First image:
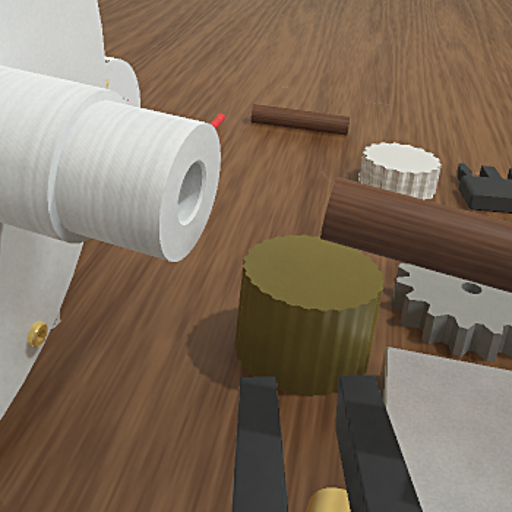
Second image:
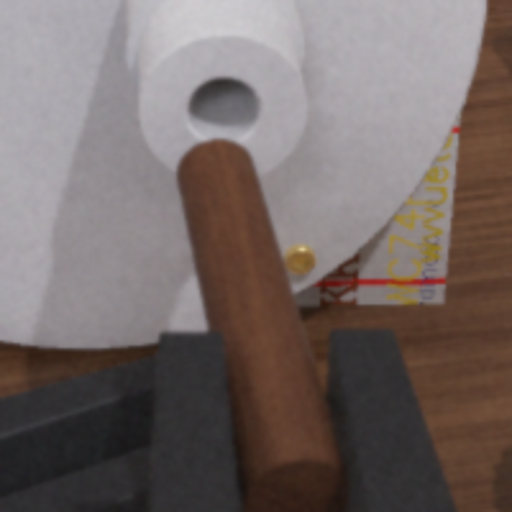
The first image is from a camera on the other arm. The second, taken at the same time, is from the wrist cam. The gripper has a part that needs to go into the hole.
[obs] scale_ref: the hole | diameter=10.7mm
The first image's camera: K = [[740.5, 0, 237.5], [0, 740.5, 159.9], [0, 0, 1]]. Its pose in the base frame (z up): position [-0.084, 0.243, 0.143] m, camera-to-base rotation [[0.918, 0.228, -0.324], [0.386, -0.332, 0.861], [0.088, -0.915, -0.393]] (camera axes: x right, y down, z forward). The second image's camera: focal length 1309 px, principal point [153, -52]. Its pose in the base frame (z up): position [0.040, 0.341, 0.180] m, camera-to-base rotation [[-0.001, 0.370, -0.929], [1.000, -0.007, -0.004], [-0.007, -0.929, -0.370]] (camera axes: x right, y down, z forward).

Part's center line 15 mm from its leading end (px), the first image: [423, 233]
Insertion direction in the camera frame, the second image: [-0.01, -0.37, 0.93]
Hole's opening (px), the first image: [192, 192]
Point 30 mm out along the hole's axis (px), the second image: [238, 225]
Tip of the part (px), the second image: [215, 171]

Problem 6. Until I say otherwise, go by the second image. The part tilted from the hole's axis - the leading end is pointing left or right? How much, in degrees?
5° left

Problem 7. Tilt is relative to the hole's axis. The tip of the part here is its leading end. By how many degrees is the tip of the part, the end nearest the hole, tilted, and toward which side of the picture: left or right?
5° to the left
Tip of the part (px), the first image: [329, 207]
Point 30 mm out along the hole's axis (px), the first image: [358, 236]
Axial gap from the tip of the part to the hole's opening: 25.1 mm

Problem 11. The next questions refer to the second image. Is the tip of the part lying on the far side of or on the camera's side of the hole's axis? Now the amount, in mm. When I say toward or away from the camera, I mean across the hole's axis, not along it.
5.3 mm to the camera's side

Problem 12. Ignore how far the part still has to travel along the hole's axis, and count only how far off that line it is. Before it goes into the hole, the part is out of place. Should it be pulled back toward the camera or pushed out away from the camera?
Pushed out
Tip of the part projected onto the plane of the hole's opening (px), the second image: [205, 81]
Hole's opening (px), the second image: [223, 111]
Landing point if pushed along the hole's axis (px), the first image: [187, 172]

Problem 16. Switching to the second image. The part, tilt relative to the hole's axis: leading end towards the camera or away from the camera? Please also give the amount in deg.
4° towards

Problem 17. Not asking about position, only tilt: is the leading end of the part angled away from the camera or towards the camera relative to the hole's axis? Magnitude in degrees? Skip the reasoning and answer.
4° towards
